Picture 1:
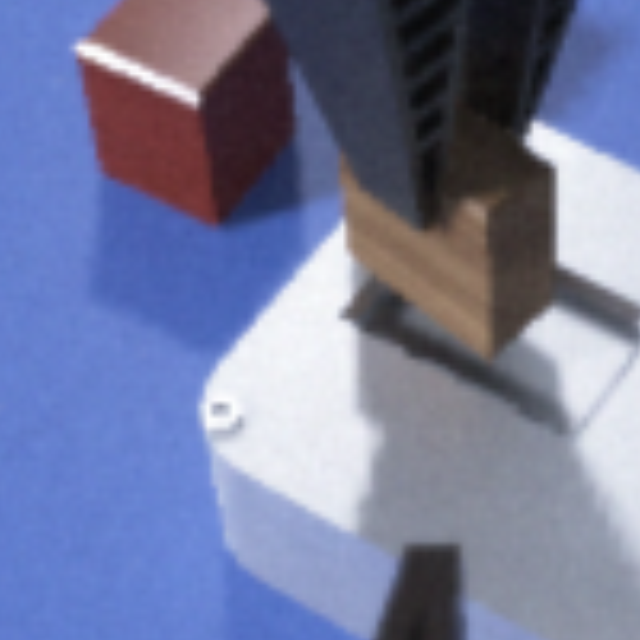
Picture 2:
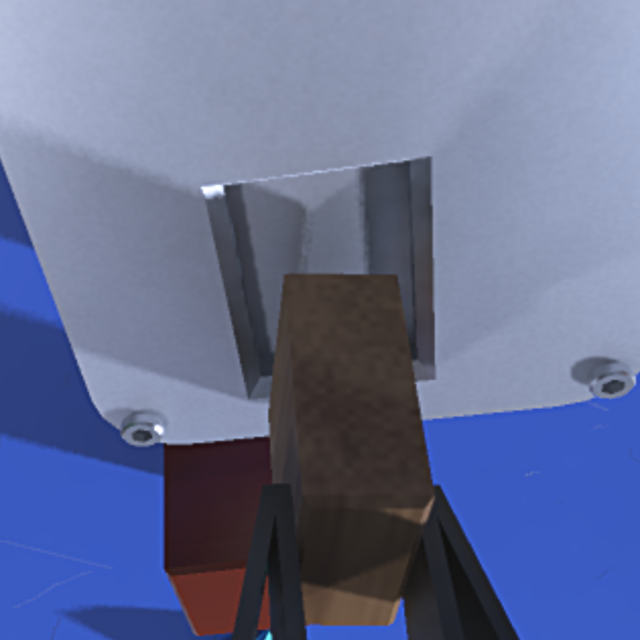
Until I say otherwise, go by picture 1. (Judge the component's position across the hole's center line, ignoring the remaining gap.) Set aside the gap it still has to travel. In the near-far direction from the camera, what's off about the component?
It's too far from the camera.
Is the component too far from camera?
Yes
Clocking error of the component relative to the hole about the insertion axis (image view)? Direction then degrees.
CW 10 deg
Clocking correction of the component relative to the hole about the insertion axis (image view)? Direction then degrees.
CCW 10 deg
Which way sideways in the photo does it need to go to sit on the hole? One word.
right
